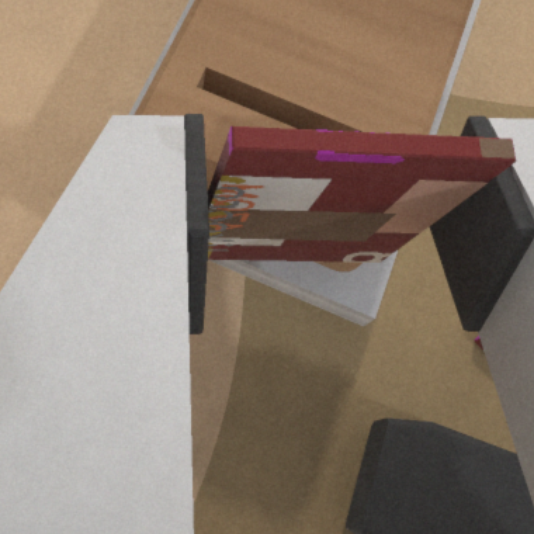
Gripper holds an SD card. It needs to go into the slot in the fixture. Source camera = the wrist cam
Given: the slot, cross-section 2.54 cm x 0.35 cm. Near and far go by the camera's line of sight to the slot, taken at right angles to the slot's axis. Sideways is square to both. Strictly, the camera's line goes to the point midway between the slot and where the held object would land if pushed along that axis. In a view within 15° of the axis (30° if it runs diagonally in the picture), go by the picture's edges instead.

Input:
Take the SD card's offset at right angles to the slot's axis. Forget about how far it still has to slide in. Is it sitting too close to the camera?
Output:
Yes

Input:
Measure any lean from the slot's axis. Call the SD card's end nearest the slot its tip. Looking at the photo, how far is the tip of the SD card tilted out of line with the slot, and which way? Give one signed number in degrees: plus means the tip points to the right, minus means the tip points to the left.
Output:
-3°

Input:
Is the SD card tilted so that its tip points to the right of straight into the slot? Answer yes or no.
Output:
no

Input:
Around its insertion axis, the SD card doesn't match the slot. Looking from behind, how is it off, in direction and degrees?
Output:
Counter-clockwise by 24°
